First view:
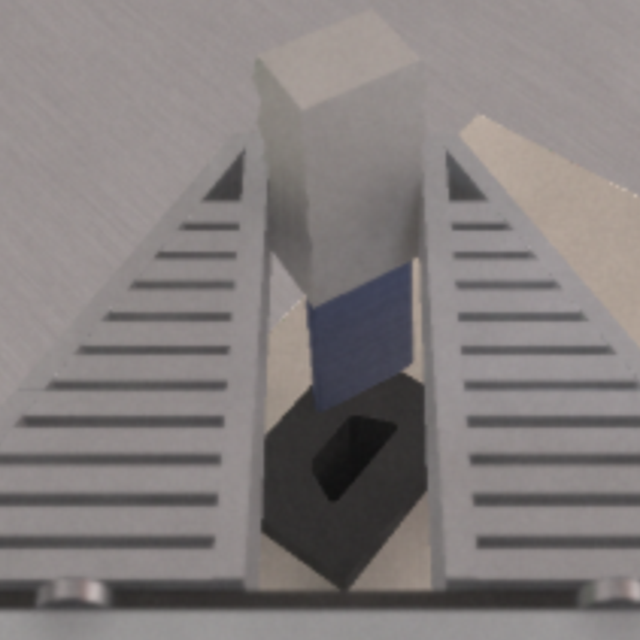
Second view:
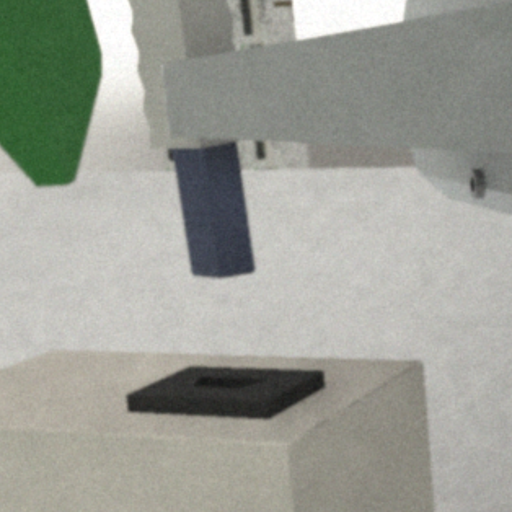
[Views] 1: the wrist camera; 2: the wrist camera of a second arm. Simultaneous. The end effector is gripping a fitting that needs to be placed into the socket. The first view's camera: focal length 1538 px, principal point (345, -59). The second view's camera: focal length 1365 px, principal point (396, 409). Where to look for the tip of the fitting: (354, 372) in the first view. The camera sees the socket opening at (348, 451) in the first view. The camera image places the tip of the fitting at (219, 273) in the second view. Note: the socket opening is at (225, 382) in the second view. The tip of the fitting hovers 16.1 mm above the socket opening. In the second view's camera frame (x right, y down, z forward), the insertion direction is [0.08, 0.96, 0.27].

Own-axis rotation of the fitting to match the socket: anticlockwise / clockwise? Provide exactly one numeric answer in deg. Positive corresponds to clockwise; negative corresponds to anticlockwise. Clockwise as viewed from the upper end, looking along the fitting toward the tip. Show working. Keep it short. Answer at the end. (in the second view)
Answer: Across its tip, its midline runs from (206, 277) to (232, 270)
Matched to the socket, that would run from (210, 277) to (228, 270)
So it's rolled about 22° clockwise
Answer: -22
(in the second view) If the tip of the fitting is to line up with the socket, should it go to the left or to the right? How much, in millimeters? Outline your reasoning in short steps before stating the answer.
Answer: Tip at (219, 273), socket at (225, 382)
Gap along the axis ≈ 16.1 mm
Pushed straight in, it lands at (231, 380)
Its miss has a component of 6.0 px to the right
Scale that way ≈ 6.75 px/mm
Offset = 6.0 / 6.75 = 0.9 mm
Answer: Left, 0.9 mm
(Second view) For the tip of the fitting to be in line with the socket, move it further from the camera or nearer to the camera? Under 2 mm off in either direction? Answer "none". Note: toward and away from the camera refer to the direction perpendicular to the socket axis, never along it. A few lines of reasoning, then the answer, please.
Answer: The second view: tip at (219, 273), socket at (225, 382)
The first view: tip at (354, 372), socket at (348, 451)
Let g be the gap along the axis, d the offset away from the second view's camera, and s the offset to the right in the second view
s ≈ 0.9 mm
In the second view it looks 15.9 mm out along the axis: 0.97 g + 0.24 d = 15.9
In the first view it looks 1.0 mm across the axis (right is positive): 0.99 d - 0.13 s = 1.0
Solving: g = 16.1 mm, d = 1.1 mm
Answer: none
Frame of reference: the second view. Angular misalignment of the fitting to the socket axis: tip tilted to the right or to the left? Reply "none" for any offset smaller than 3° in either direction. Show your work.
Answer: Tip at (219, 273)
30 mm back along its center line: (187, 63)
If it were straight, that would be at (195, 63)
The difference has a component of 8.0 px to the left
At about 7.17 px/mm, that's 8.0 / 7.17 = 1.1 mm
Its upper end leans asin(1.1 / 30) = 2° that way, so its tip points to the right
Answer: none
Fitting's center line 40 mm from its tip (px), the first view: (339, 85)
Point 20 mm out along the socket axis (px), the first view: (343, 341)
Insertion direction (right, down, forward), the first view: [0.03, 0.77, 0.64]
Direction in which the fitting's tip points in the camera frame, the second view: [0.11, 0.95, 0.28]
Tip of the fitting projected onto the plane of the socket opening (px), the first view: (358, 459)
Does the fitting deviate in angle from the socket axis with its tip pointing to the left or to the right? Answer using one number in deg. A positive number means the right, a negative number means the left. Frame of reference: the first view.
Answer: 0
